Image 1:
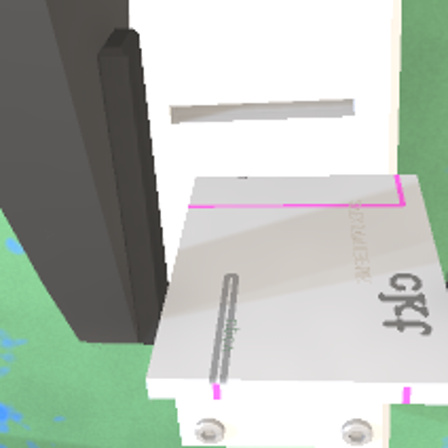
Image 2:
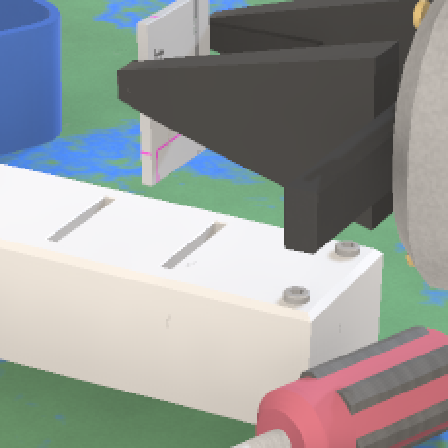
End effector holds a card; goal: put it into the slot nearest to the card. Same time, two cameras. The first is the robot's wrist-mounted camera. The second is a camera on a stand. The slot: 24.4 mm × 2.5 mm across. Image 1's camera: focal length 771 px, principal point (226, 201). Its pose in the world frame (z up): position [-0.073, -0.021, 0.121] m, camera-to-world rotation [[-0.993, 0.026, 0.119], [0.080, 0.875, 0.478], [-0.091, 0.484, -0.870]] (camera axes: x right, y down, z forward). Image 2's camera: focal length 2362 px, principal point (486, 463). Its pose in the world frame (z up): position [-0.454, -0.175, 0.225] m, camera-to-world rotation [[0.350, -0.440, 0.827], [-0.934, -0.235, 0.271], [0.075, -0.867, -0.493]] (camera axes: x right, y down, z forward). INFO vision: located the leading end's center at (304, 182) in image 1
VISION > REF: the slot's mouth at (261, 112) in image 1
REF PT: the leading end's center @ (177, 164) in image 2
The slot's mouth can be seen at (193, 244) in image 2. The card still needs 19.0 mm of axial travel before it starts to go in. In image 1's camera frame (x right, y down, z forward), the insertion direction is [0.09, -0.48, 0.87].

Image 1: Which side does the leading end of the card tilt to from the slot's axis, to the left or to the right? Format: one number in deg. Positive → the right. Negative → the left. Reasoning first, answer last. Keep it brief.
Leading end at (304, 182)
30 mm back along its center line: (305, 374)
If it were straight, that would be at (303, 364)
The difference has a component of 3.3 px to the right
At about 13.16 px/mm, that's 3.3 / 13.16 = 0.3 mm
Its tail end leans asin(0.3 / 30) = 1° that way, so its leading end points to the left
=> -1

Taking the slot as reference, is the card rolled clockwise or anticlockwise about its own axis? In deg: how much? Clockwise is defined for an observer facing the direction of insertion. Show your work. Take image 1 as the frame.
Across its leading end, its midline runs from (196, 183) to (415, 181)
Matched to the slot, that would run from (196, 186) to (415, 179)
So it's rolled about 2° clockwise
=> clockwise, 2 degrees

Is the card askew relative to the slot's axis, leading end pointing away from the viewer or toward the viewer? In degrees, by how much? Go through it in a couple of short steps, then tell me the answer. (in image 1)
If it were straight, the card would be seen about 28° from end-on
It's seen about 30° from end-on
Its tail end leans 30 - 28 = 2° away from the viewer, so its leading end points toward the viewer
=> toward, 2 degrees

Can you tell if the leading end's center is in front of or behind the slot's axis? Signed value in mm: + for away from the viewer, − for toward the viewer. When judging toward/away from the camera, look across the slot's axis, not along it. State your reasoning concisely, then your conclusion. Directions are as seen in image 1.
Image 1: leading end at (304, 182), slot at (261, 112)
Image 2: leading end at (177, 164), slot at (193, 244)
Let g be the gap along the axis, d the offset away from image 1's camera, and s the offset to the right in image 1
s ≈ 5.7 mm
In image 1 it looks 7.1 mm out along the axis: 0.38 g + 0.92 d - 0.07 s = 7.1
In image 2 it looks 15.3 mm out along the axis: 0.91 g + 0.23 d - 0.35 s = 15.3
Solving: g = 18.9 mm, d = 0.3 mm
=> +0.3
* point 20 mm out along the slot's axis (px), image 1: (252, 182)
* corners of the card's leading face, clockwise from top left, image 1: (195, 175), (416, 173), (415, 190), (196, 191)
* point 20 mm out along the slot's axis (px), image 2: (195, 151)
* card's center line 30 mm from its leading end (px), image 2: (174, 15)
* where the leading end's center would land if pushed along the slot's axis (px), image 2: (176, 254)
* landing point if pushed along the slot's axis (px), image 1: (304, 116)
